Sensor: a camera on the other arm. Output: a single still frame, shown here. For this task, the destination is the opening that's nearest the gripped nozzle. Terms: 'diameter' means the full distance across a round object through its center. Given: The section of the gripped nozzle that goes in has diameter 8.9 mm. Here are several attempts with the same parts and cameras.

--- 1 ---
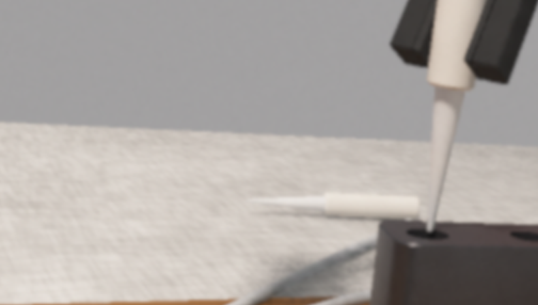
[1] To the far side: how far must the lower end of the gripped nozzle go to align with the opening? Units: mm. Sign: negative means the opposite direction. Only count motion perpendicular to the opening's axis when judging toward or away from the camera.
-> -4.5
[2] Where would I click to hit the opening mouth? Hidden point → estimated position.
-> (427, 234)
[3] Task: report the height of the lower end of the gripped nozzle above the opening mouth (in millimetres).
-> 0.2 mm

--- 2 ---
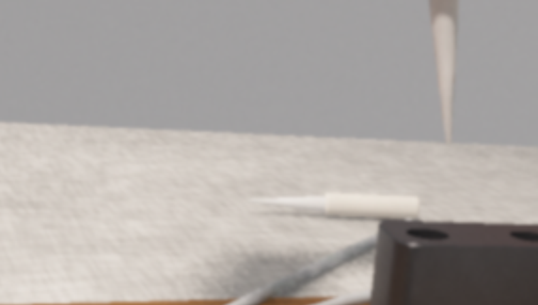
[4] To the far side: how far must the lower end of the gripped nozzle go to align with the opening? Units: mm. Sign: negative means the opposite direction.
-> -5.1
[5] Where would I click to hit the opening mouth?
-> (427, 234)
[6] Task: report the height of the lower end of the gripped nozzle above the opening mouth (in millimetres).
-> 26.7 mm

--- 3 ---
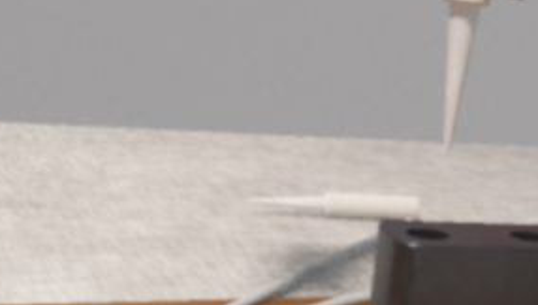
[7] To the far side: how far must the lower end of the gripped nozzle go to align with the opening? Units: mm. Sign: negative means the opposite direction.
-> -4.9
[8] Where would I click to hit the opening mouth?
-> (427, 234)
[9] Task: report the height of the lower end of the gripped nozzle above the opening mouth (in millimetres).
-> 24.1 mm

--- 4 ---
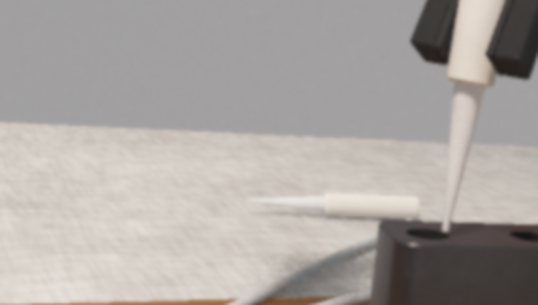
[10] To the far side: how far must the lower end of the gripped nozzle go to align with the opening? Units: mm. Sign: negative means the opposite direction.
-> 2.5
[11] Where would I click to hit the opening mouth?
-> (427, 234)
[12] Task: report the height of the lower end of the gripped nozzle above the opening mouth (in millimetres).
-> 2.2 mm

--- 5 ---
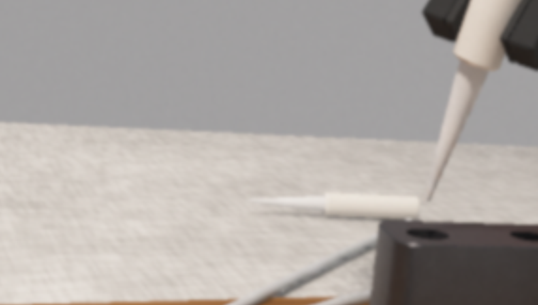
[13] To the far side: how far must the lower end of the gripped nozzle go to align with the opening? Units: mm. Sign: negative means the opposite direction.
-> -1.6
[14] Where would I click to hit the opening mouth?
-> (427, 234)
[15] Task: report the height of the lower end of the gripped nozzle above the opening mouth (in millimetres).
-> 9.7 mm
